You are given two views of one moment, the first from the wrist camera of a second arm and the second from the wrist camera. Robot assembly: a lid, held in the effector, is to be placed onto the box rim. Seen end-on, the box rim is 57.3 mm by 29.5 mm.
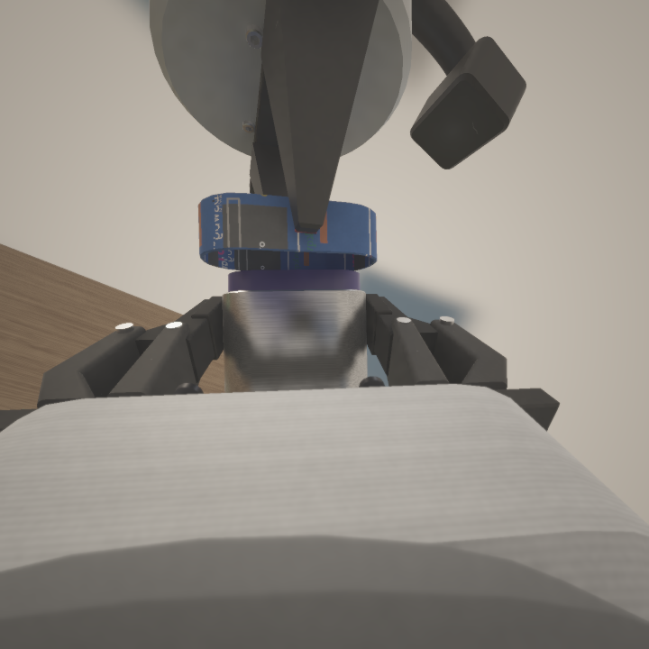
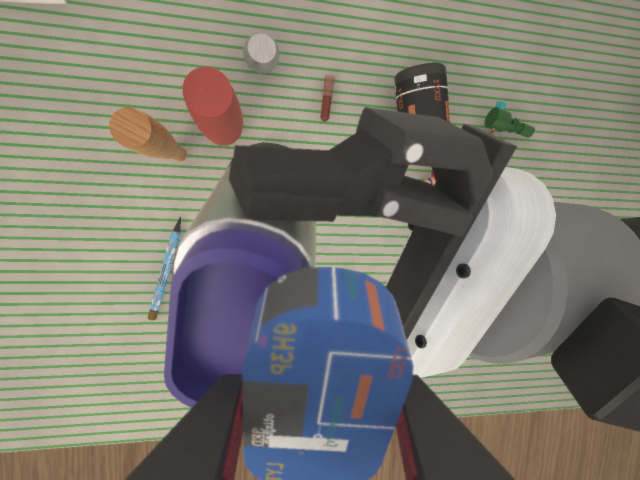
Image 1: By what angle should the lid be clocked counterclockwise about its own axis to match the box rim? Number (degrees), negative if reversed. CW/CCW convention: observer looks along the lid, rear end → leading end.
-10
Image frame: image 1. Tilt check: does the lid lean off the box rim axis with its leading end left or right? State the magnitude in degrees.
0°
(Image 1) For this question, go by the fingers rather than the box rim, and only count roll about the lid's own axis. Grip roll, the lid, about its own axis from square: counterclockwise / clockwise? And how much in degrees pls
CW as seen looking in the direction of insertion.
clockwise, 6°
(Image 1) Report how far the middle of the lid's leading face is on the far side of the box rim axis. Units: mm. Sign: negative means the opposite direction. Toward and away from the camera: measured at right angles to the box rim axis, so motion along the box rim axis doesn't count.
-23.2
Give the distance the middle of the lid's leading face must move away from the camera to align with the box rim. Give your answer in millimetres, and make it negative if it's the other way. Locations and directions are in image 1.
23.2
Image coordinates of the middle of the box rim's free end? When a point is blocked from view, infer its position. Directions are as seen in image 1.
[295, 276]
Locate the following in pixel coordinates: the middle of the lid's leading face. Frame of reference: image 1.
[293, 263]
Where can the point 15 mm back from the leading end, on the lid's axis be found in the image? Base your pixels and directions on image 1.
[292, 221]
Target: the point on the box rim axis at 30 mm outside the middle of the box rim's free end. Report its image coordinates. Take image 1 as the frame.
[293, 209]
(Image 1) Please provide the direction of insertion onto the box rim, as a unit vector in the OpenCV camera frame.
[0.02, 1.00, 0.01]
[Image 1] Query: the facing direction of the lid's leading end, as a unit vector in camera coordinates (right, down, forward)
[0.02, 1.00, 0.01]
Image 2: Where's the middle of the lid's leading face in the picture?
[319, 364]
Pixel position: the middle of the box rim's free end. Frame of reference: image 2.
[228, 346]
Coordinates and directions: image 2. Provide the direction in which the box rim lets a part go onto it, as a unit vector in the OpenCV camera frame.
[0.00, -0.52, 0.86]
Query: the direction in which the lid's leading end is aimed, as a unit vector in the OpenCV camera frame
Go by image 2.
[0.00, -0.52, 0.86]
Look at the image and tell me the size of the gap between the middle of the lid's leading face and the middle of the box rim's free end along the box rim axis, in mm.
0.5 mm
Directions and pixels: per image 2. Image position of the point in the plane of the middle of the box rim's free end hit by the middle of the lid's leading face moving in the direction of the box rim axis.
[319, 362]
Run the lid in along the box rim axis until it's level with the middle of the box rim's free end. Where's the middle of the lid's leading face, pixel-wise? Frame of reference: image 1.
[293, 264]
